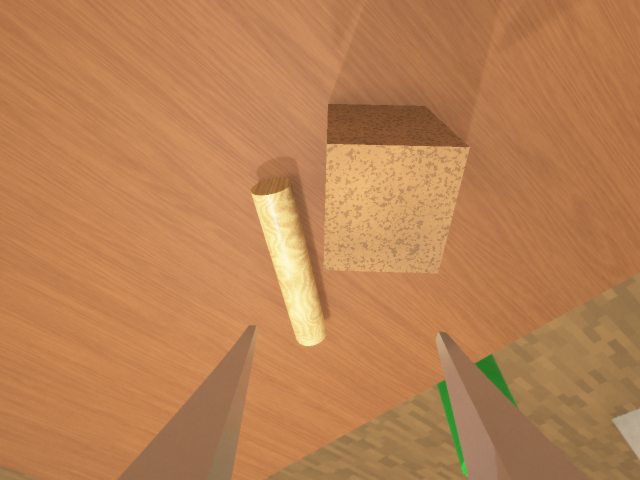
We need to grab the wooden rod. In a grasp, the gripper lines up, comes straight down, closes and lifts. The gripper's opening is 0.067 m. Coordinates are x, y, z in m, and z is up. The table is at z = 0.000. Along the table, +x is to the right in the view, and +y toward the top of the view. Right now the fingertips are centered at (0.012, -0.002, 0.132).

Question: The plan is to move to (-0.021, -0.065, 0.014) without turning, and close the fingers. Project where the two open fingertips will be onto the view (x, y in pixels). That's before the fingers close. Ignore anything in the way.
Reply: (249, 269) and (337, 272)

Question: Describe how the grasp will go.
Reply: It's held firmly, and lifts cleanly.

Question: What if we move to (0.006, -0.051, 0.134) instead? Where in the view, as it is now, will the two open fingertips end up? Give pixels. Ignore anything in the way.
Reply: (252, 409) and (402, 414)

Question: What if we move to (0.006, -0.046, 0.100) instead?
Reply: (264, 342) and (393, 346)

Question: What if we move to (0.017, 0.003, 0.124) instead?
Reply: (271, 304) and (445, 310)

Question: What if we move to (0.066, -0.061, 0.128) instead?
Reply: (385, 414) and (527, 419)
